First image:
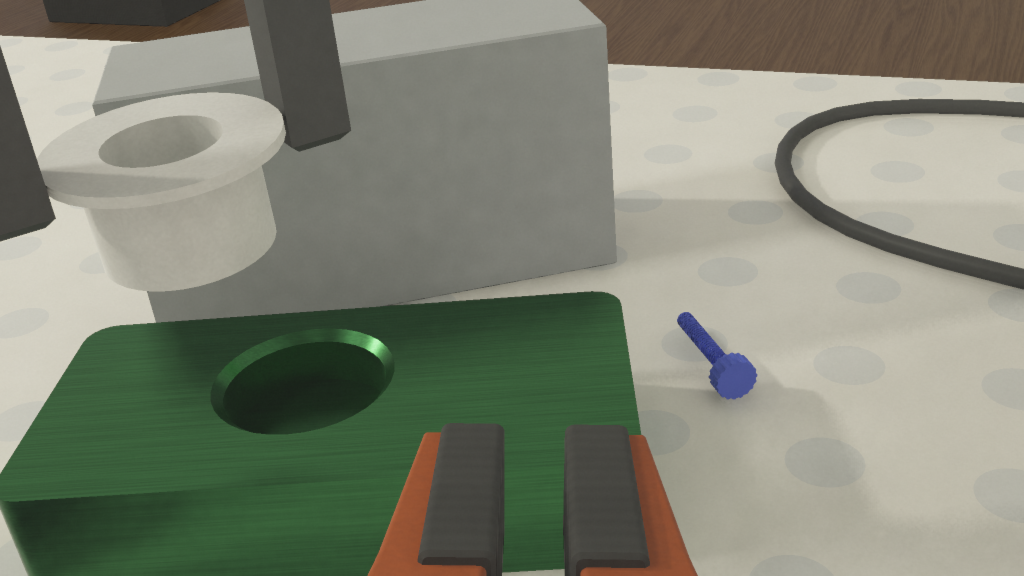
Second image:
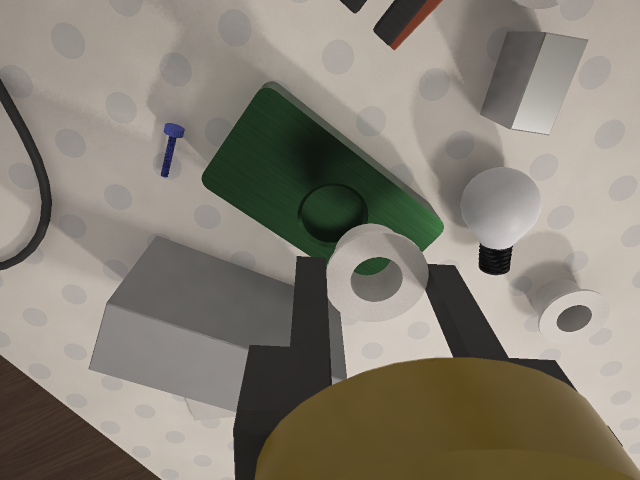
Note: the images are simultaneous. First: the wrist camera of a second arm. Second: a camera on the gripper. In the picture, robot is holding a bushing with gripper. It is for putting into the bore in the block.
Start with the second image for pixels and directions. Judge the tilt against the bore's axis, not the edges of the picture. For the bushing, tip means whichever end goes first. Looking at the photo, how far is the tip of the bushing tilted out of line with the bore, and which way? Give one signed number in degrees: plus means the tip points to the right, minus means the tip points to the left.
-2°
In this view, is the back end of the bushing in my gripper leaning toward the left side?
No
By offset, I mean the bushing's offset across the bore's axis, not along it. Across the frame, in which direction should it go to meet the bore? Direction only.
left
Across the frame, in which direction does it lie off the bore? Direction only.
right
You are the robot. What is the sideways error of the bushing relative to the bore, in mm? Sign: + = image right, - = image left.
+13.2 mm
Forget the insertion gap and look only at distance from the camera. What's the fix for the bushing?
Move it toward the camera.
